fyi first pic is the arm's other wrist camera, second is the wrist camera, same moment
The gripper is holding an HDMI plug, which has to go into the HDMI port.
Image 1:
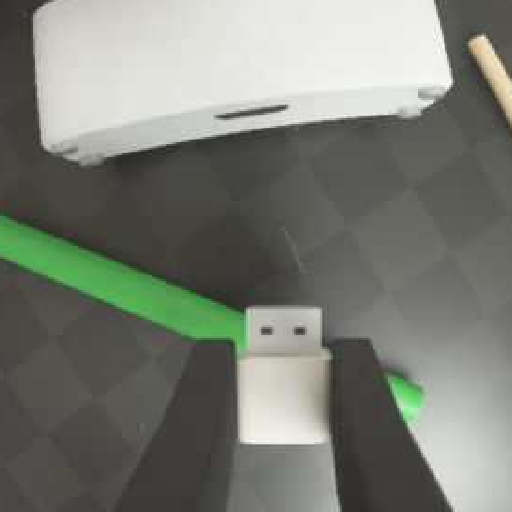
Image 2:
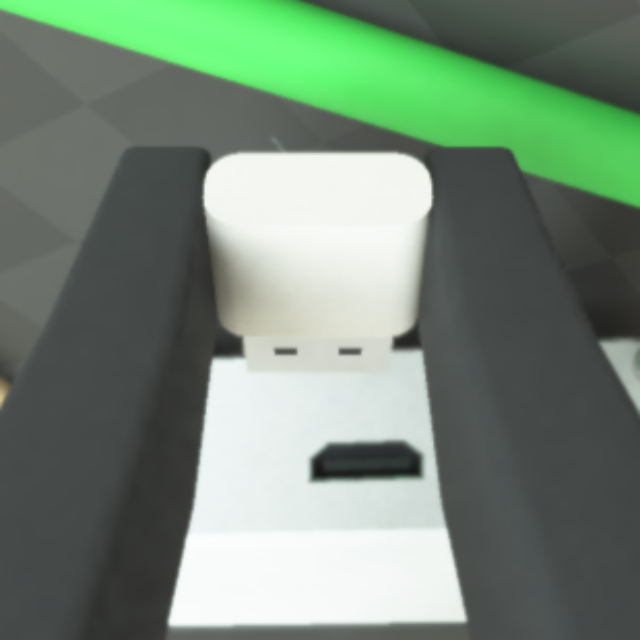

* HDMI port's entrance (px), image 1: x=252, y=112
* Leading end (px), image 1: x=283, y=306
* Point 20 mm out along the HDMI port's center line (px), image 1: x=266, y=207
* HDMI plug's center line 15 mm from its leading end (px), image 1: x=283, y=382
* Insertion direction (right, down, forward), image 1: [-0.15, -0.97, -0.19]
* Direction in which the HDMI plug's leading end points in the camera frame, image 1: [0.00, -0.98, -0.20]
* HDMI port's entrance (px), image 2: x=366, y=461
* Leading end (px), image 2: x=317, y=353
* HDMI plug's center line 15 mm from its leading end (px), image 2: x=317, y=267
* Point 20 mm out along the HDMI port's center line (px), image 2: x=346, y=386
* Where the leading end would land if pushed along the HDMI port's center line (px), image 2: x=364, y=512
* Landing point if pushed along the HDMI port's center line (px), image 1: x=252, y=103

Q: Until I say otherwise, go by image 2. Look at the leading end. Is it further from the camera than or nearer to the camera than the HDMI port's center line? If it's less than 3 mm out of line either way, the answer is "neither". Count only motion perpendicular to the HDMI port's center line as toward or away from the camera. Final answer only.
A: Nearer

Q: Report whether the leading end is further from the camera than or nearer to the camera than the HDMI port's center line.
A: Nearer

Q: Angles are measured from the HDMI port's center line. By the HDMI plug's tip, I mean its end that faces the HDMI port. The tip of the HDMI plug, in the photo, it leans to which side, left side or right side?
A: left
